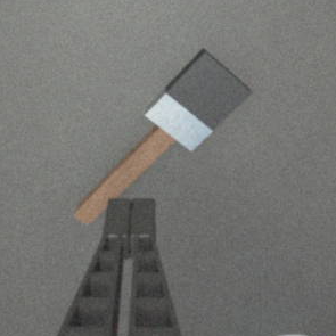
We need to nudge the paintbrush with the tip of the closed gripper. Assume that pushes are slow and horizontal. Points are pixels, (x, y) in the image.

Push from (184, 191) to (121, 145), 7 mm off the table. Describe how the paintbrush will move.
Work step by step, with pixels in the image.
In the image, it goes mostly left.
The center of mass is at (165, 132).
The push's line passes below the center of mass.
Pushing left, below the center of mass, turns it clockwise.
Answer: It slides, and turns clockwise by about 25° (seen from above).
